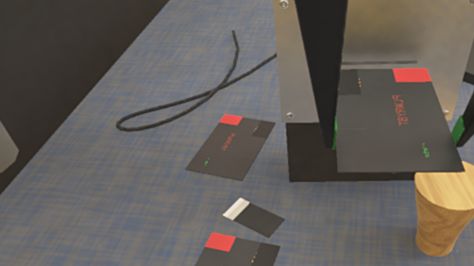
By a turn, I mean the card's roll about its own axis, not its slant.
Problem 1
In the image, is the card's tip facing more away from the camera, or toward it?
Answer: Away
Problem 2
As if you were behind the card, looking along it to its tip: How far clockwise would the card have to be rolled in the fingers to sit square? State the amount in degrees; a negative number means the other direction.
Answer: 0
